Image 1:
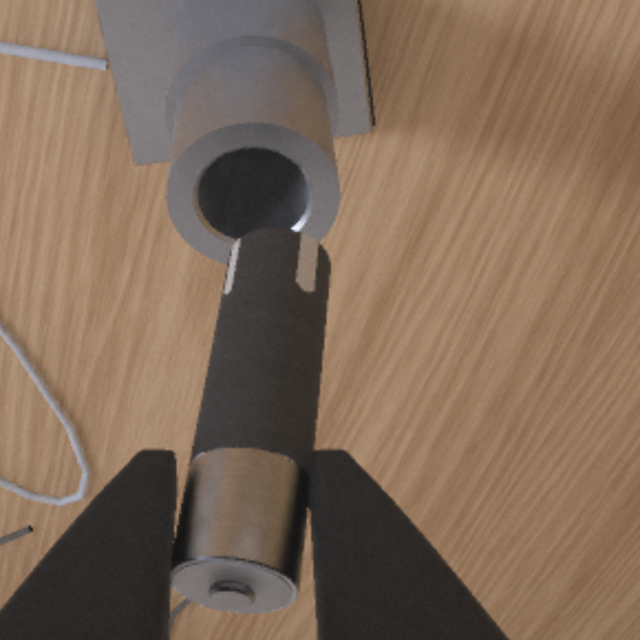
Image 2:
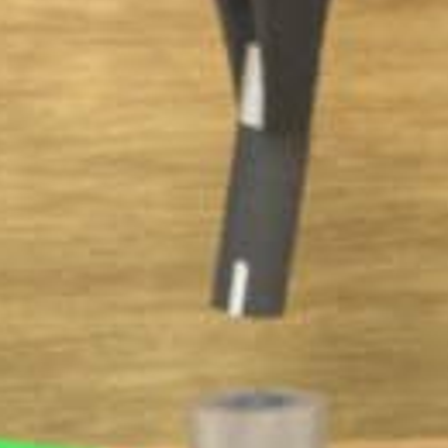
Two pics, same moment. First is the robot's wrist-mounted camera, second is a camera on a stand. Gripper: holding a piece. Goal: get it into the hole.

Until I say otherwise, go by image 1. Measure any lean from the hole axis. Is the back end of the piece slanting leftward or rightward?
It slants leftward.
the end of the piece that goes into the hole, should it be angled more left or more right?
left
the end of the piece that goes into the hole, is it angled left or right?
right
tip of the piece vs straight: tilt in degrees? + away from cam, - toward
-9°
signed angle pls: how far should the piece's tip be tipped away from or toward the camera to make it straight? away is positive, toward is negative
+9°
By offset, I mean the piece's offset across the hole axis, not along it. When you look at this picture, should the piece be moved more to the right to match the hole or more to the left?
left
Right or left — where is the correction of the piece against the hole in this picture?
Left
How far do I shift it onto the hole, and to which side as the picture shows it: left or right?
3.6 mm to the left
